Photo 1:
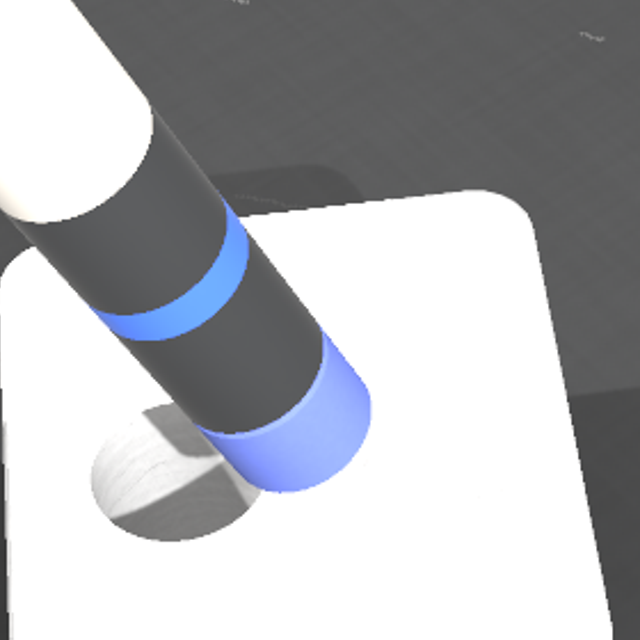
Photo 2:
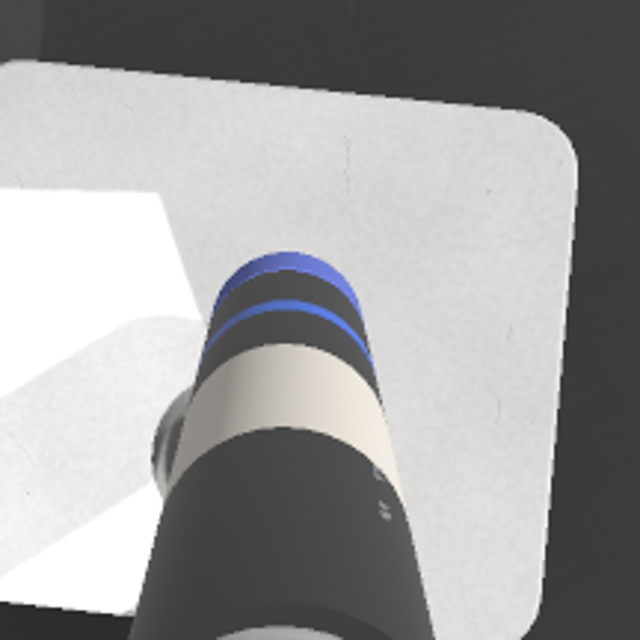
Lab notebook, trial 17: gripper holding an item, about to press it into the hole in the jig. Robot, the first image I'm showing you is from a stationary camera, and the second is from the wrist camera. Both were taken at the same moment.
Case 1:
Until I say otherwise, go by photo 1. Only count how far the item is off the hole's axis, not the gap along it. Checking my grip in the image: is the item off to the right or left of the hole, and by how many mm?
Right, 13.8 mm
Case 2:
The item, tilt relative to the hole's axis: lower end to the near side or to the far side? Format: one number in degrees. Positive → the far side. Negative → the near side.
+2
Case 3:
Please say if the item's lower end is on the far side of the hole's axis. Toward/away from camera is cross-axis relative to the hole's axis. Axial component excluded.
no
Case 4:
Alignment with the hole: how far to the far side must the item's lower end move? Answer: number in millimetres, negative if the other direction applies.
+5.4
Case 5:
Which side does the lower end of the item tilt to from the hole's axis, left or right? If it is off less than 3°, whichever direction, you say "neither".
right
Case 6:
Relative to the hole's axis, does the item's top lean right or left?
left
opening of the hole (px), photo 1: (179, 470)
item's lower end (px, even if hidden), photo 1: (304, 430)
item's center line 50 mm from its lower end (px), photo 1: (81, 162)
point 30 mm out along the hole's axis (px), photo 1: (138, 294)
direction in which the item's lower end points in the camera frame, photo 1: [0.25, 0.50, 0.83]
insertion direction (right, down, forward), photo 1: [-0.05, 0.61, 0.79]
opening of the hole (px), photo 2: (236, 456)
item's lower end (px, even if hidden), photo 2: (286, 325)
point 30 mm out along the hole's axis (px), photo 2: (220, 436)
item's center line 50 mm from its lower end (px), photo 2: (285, 438)
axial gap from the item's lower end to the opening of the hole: 9.8 mm
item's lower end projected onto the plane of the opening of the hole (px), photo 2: (288, 337)
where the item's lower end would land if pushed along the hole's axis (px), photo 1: (312, 483)
